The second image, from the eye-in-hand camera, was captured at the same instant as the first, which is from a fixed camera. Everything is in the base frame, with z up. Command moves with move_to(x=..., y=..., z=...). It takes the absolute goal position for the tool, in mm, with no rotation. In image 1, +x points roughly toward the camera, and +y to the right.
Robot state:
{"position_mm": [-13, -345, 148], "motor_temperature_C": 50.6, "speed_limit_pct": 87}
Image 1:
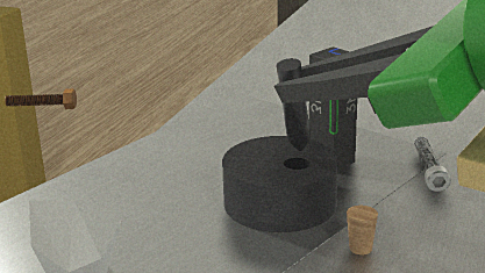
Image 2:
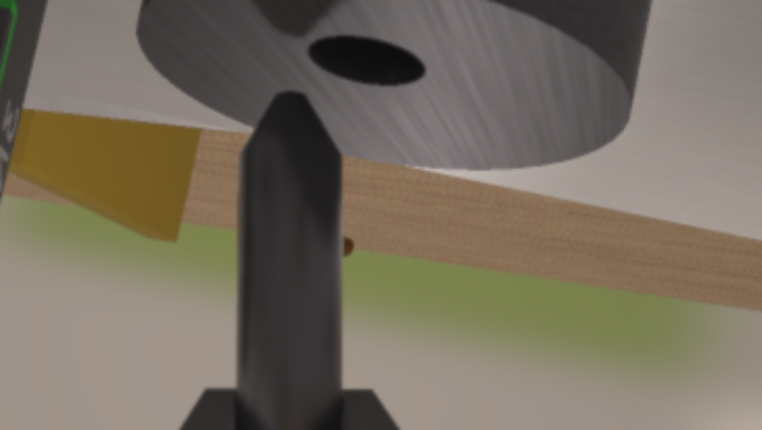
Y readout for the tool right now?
-345 mm

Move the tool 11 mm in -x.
move_to(x=-24, y=-345, z=148)

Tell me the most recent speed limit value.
87%
